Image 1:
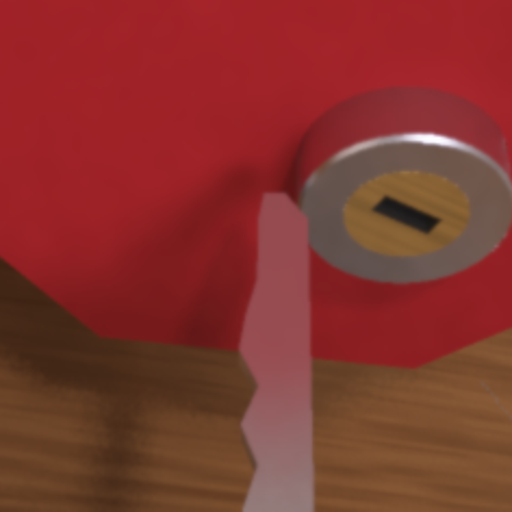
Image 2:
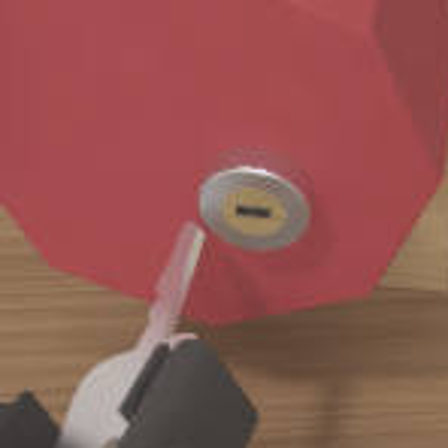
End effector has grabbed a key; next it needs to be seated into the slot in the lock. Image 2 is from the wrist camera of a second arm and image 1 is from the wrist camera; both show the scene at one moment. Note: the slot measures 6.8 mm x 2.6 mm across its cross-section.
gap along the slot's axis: 0.2 mm
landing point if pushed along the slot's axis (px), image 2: (192, 224)

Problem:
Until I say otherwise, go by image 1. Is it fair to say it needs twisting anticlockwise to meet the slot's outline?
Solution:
No

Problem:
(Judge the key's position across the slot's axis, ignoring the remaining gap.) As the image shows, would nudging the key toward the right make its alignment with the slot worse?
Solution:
No

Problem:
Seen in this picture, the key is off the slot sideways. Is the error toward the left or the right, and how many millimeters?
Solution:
Toward the left, 12.8 mm
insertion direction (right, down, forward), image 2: [0.08, -0.65, 0.76]
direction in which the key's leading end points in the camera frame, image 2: [0.08, -0.65, 0.76]
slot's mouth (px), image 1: (406, 214)
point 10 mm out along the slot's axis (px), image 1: (415, 307)
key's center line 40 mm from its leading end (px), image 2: (138, 386)
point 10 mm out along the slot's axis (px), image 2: (242, 248)
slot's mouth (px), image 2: (253, 211)
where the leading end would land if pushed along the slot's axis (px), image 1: (274, 198)

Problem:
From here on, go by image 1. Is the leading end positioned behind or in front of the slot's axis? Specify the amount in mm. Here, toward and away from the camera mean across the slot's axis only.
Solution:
in front, 3.1 mm

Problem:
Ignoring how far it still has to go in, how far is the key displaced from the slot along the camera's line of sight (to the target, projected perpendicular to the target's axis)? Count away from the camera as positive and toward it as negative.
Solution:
-3.1 mm
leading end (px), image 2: (192, 225)
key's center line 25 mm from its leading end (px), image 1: (272, 461)
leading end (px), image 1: (274, 200)
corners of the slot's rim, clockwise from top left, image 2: (235, 205), (270, 208), (271, 218), (236, 215)
